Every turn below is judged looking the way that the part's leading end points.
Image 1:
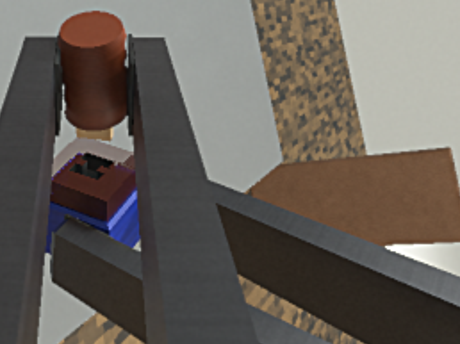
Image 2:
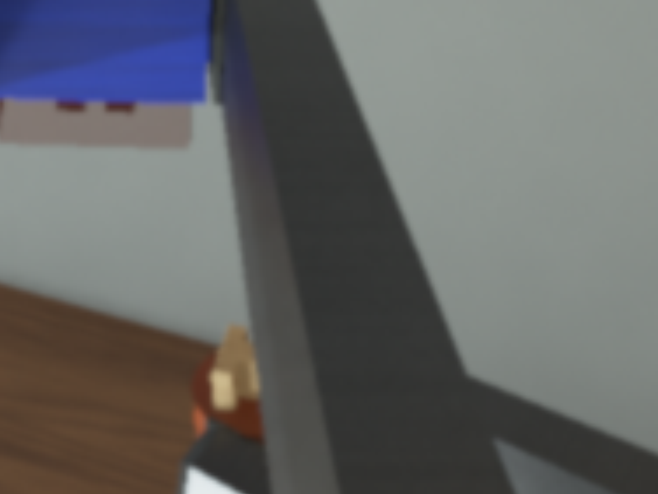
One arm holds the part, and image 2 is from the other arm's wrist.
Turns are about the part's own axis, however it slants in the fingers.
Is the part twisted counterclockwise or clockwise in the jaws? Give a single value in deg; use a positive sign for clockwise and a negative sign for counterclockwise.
14
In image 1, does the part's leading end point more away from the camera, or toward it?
away
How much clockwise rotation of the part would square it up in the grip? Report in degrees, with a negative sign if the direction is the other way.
-14
